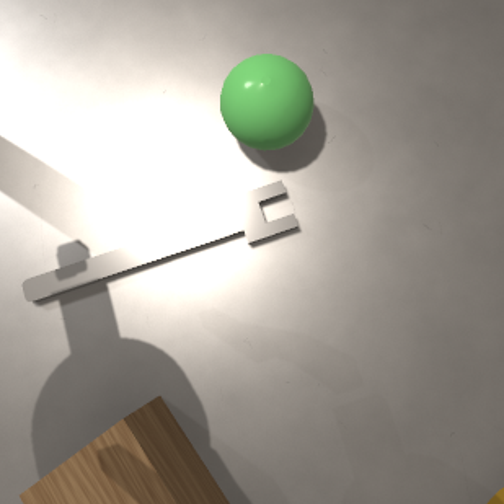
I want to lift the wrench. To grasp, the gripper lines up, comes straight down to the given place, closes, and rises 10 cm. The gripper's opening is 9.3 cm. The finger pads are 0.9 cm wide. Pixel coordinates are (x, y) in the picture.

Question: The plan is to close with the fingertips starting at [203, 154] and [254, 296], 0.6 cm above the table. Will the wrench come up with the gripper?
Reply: Yes.
